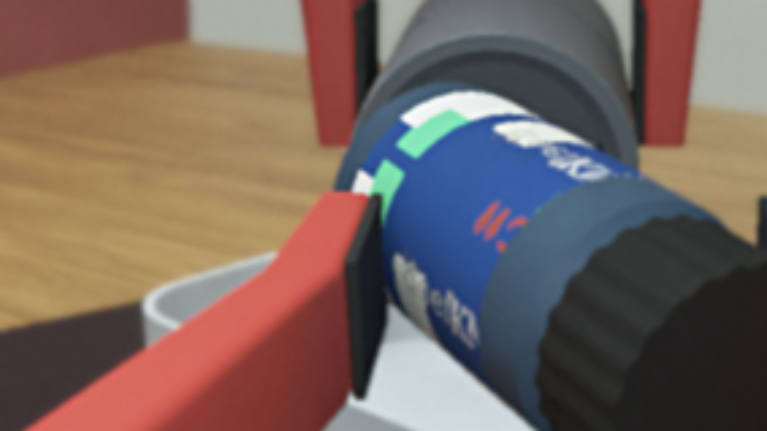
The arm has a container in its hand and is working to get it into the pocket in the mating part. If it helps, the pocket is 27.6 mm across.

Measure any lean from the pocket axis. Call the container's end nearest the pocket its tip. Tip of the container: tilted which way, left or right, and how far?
32° to the left
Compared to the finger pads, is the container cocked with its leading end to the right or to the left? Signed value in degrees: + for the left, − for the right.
32
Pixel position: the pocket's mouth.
[492, 175]
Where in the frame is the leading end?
[428, 186]
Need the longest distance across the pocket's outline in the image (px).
224 px
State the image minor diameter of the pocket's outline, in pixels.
211 px
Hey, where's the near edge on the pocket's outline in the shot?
[519, 69]
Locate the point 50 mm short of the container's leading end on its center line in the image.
[679, 362]
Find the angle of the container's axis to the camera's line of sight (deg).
33°
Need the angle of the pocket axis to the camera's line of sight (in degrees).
19°
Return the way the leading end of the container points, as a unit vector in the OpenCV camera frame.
[-0.54, -0.37, 0.76]
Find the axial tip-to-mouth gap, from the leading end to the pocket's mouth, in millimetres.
6.2 mm
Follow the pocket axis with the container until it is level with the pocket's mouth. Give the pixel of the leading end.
[433, 170]
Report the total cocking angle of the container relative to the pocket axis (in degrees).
32°
